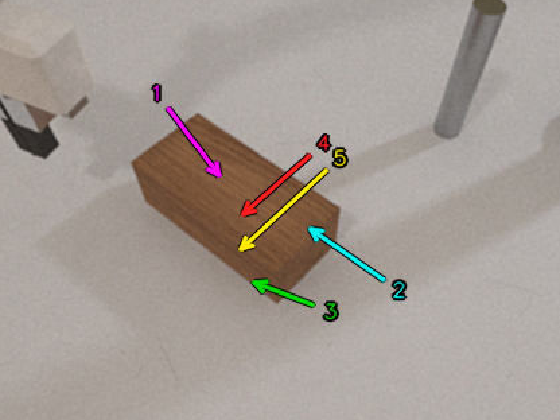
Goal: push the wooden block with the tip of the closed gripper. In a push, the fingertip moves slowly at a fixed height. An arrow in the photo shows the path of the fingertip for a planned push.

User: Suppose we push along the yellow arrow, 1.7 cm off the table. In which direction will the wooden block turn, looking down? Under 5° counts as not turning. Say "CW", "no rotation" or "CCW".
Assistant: CW
